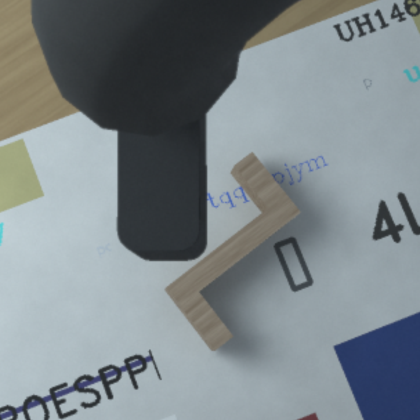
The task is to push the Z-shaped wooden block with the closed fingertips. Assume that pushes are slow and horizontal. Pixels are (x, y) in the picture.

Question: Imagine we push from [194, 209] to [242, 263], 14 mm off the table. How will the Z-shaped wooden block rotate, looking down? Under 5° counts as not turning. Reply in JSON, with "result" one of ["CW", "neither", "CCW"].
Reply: {"result": "neither"}
